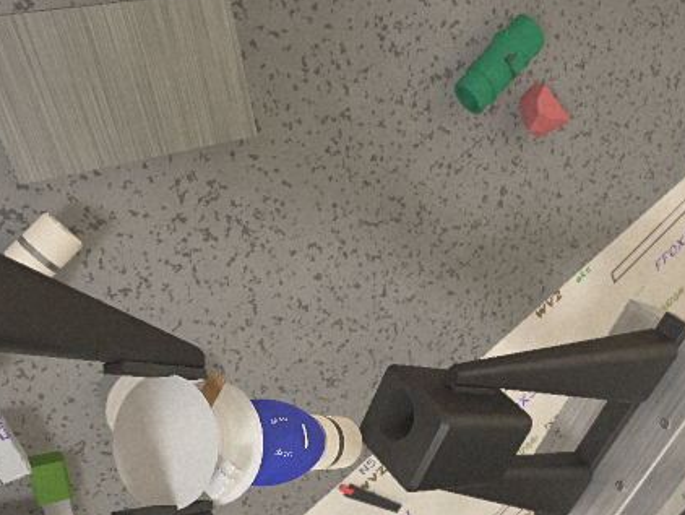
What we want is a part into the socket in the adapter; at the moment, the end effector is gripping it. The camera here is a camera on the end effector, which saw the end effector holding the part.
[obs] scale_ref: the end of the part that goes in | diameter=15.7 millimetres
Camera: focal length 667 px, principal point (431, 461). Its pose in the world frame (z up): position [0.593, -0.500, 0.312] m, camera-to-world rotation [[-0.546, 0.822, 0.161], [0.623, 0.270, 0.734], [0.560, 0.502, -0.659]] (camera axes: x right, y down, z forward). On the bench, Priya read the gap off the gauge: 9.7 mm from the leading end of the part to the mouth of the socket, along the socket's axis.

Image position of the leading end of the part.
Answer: (341, 442)
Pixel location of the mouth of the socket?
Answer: (395, 414)
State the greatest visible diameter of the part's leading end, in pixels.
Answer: 48 px
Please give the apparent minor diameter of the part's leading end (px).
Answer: 42 px
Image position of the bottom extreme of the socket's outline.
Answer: (395, 440)
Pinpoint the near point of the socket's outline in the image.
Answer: (414, 414)
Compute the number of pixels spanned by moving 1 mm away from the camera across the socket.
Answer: 2.3
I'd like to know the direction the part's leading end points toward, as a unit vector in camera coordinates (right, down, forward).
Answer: [0.39, -0.03, 0.92]
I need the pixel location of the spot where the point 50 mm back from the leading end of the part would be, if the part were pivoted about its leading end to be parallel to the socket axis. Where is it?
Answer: (186, 445)
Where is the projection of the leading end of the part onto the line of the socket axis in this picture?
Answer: (371, 413)
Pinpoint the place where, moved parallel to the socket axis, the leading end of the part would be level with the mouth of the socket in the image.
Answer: (364, 442)
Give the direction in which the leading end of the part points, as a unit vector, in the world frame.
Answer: [-0.09, 0.91, -0.40]
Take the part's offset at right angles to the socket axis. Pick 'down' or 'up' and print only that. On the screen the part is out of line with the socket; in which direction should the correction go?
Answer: up
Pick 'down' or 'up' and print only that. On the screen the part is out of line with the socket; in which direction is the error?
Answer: down
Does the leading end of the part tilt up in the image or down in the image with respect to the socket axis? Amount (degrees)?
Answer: down, 1°
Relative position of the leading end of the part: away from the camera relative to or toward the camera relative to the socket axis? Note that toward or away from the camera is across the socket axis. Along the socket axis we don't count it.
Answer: away
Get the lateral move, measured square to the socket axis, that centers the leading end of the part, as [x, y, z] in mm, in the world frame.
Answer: [-13.9, -3.3, 8.5]
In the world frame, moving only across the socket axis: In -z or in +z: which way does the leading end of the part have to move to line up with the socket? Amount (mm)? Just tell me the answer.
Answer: +z, 8.5 mm
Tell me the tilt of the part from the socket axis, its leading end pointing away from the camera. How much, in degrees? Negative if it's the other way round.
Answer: 21
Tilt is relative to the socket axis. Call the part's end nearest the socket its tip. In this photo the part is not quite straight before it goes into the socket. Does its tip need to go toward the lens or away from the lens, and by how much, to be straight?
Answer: Toward the lens, 21°
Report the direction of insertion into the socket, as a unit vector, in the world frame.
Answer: [-0.29, 0.95, -0.11]
